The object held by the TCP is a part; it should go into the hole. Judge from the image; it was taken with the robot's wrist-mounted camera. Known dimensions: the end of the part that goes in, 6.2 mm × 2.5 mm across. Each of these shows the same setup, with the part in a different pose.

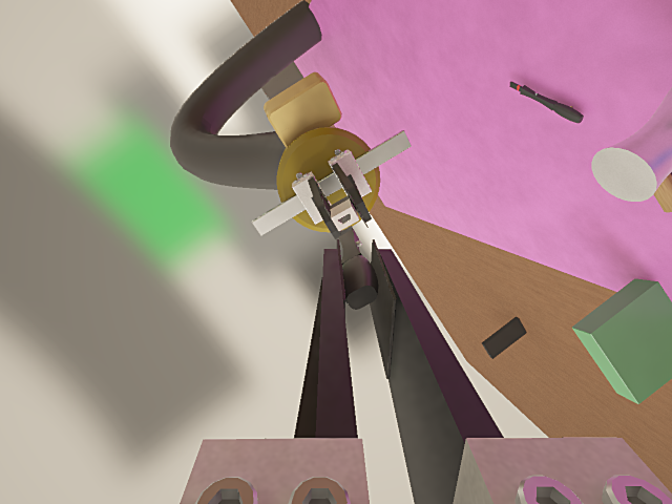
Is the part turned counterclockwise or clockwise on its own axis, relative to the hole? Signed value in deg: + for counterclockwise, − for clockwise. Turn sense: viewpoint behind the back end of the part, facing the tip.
0
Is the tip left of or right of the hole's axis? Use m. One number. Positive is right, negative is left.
-0.0003

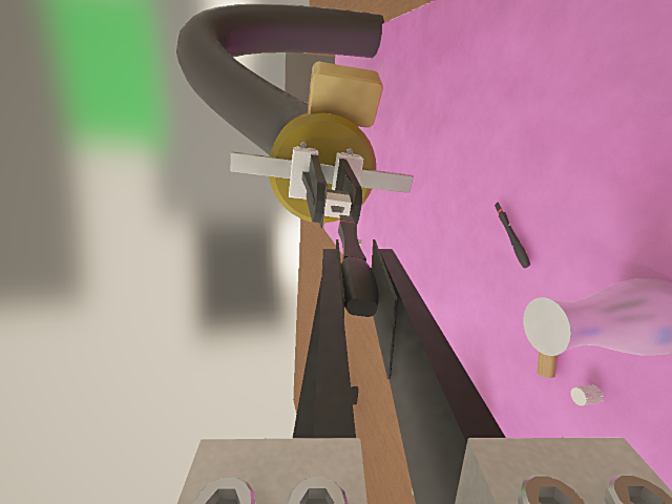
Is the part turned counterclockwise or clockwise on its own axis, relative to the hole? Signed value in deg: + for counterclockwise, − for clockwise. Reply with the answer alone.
-1
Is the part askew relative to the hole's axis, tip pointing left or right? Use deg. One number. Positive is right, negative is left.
0
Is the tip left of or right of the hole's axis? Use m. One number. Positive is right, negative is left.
0.0030

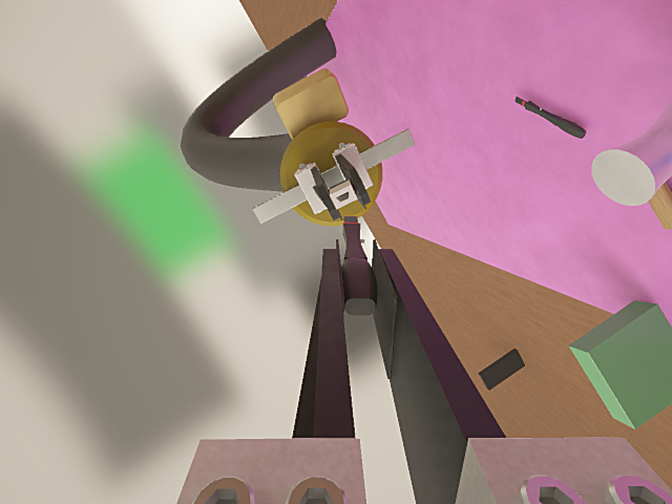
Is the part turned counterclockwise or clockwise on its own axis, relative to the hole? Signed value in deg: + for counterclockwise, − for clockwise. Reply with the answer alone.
-27
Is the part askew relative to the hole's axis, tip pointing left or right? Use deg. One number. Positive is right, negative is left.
1
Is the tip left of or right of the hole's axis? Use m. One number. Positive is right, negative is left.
0.0026

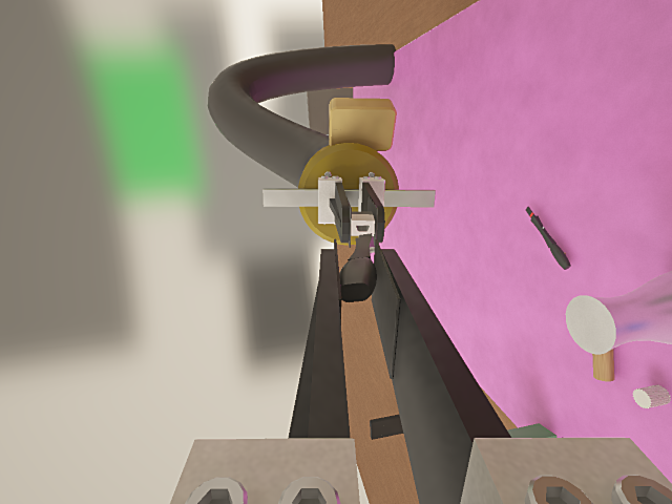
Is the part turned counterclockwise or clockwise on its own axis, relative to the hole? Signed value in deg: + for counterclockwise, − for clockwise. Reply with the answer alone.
10
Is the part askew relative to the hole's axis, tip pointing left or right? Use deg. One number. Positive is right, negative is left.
5
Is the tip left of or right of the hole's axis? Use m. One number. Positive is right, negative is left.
0.0007
